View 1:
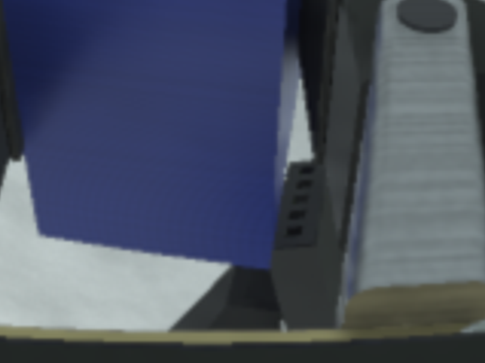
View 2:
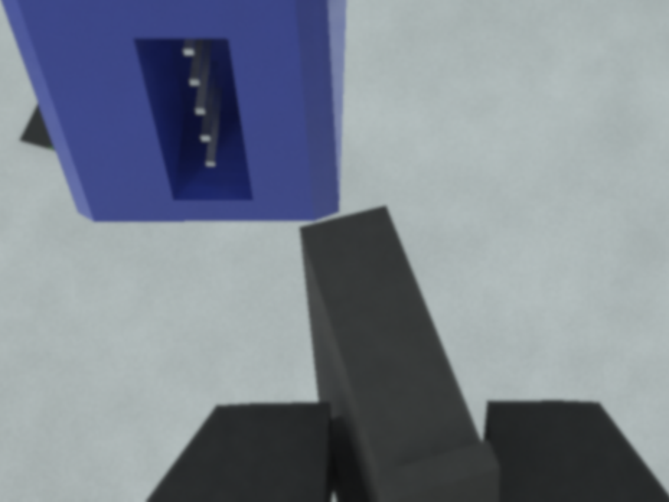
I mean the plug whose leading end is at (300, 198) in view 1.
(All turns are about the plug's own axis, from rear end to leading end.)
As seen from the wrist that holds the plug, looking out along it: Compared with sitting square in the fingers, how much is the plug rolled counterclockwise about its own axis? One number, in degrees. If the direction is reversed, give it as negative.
2

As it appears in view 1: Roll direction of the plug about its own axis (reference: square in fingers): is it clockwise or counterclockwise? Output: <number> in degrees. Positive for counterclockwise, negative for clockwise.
-2

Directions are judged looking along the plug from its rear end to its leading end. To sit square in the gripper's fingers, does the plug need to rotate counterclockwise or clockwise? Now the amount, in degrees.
clockwise, 2 deg

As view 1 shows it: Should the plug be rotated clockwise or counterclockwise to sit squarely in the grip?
counterclockwise
